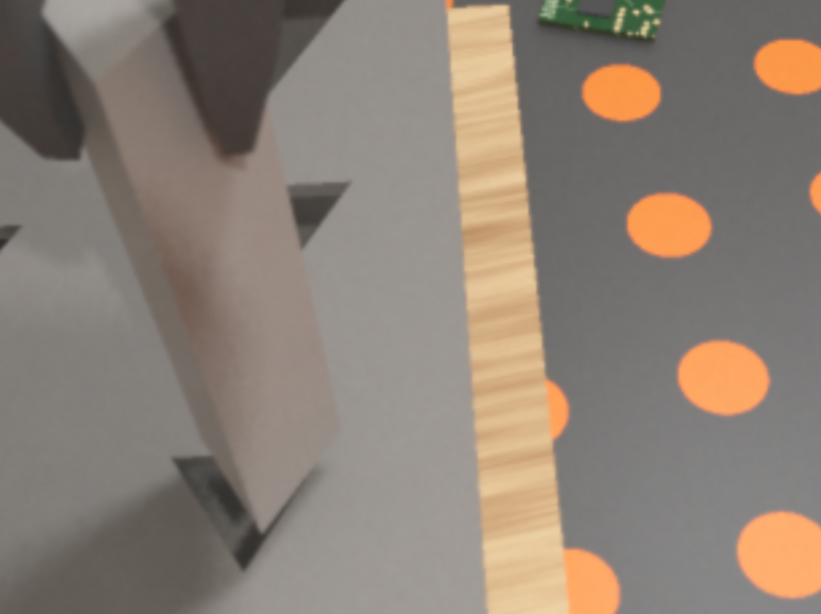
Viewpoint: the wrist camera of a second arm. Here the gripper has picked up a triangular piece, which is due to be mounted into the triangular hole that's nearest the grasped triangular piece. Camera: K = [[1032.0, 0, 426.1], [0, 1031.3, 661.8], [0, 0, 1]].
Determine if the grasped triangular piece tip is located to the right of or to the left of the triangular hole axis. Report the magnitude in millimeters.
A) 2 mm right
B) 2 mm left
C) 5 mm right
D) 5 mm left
C
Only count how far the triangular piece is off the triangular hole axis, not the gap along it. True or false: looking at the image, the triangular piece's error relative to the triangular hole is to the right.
True
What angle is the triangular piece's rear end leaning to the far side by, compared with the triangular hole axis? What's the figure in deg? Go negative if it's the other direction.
+8
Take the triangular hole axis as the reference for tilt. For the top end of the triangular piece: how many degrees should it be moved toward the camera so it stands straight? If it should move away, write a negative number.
+8°
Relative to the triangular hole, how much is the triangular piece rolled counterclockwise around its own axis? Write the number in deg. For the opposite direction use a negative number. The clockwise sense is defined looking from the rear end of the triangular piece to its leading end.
-2
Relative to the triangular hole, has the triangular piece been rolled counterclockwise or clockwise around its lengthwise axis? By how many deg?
2° clockwise
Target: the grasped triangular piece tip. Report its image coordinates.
(268, 466)
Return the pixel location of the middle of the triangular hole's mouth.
(246, 492)
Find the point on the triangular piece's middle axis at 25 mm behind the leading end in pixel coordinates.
(231, 355)
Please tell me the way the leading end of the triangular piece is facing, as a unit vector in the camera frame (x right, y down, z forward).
[0.09, 0.49, 0.87]
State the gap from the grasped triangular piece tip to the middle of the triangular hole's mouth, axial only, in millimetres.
7
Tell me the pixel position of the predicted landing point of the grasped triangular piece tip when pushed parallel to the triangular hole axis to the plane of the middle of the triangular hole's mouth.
(274, 487)
